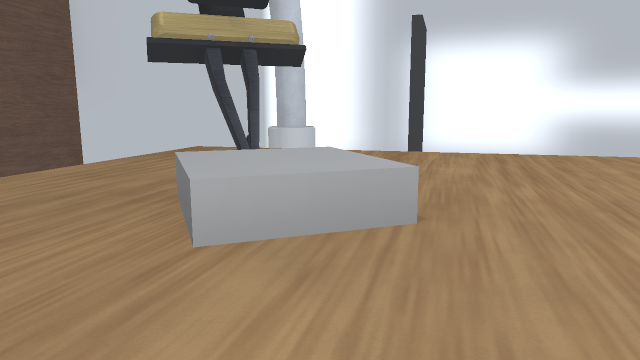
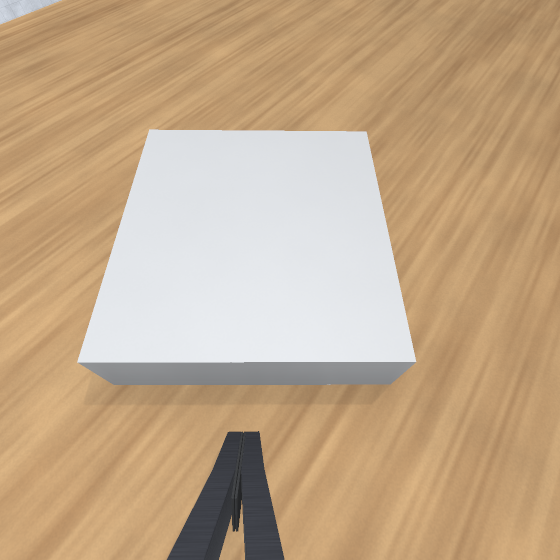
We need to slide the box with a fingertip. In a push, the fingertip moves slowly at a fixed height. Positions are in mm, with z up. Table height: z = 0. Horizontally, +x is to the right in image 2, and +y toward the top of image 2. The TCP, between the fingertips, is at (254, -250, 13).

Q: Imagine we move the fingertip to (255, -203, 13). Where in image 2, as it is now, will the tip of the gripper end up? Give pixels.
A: (252, 314)

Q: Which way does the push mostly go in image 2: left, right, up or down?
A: up

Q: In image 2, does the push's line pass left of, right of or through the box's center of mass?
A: Through it

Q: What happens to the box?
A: It slides along with almost no turn.
